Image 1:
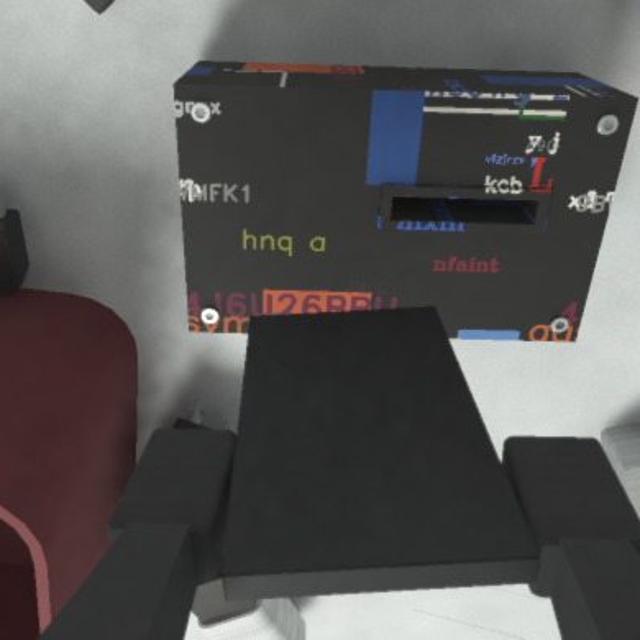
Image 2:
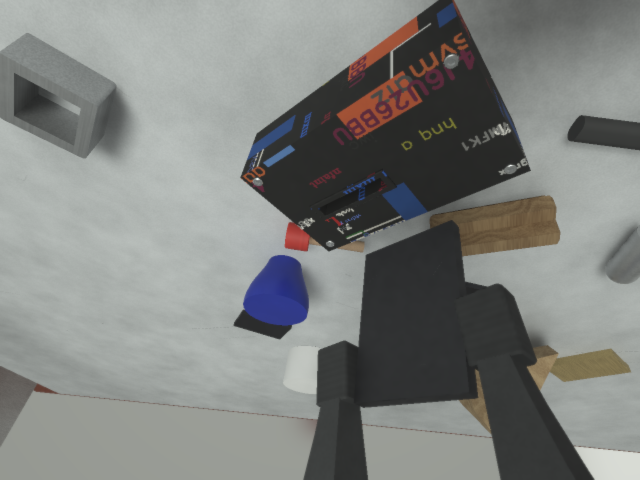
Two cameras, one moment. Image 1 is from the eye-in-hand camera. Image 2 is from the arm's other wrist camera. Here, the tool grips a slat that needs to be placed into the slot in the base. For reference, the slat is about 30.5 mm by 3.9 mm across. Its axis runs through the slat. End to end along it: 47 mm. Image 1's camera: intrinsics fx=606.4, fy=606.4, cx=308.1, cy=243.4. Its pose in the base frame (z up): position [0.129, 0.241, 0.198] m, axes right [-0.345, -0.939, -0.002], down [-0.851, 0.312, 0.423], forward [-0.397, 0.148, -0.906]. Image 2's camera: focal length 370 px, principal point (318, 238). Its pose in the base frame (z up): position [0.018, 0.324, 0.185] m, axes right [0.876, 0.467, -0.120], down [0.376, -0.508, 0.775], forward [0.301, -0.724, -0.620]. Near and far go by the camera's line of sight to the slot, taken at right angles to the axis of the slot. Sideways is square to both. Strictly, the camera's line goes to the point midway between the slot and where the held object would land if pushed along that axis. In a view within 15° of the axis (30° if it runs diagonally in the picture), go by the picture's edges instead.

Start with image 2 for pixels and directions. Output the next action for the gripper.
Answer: Roll the slat 4 degrees clockwise, as seen from its back end. Shift the slat 20.7 mm left and 20.2 mm farther from the camera. Then push it straight in.
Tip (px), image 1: (342, 320)
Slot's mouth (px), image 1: (464, 210)
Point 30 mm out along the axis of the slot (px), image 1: (503, 274)
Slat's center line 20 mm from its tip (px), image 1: (354, 399)
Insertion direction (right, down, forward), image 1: [0.00, -0.42, 0.91]
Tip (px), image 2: (408, 241)
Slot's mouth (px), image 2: (350, 198)
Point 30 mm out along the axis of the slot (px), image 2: (345, 255)
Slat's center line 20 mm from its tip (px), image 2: (409, 299)
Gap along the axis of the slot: 38.6 mm
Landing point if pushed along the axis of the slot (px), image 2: (405, 160)
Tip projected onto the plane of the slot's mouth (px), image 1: (334, 227)
